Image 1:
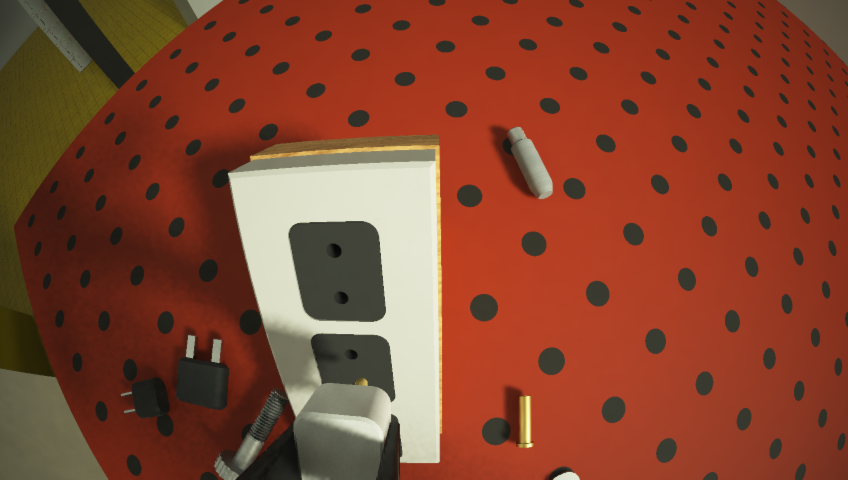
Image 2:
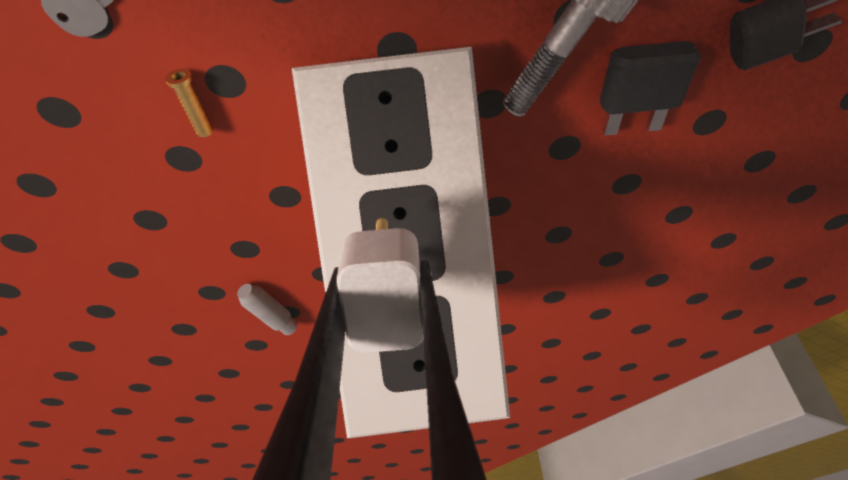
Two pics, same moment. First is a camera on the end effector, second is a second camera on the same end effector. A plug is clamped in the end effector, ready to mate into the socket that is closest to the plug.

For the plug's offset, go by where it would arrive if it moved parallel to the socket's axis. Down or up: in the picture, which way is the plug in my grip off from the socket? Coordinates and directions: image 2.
down

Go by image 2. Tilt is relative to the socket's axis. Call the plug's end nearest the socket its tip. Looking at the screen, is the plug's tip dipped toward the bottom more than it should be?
No

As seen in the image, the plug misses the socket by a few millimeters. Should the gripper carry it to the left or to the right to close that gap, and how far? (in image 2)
To the right, 6.4 mm

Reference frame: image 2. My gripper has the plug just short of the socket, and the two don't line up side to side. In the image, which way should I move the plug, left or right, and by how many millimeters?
Right, 6.4 mm

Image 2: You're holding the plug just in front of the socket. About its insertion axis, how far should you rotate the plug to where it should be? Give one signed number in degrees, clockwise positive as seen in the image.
-2°

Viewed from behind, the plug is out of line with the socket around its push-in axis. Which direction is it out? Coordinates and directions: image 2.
Clockwise
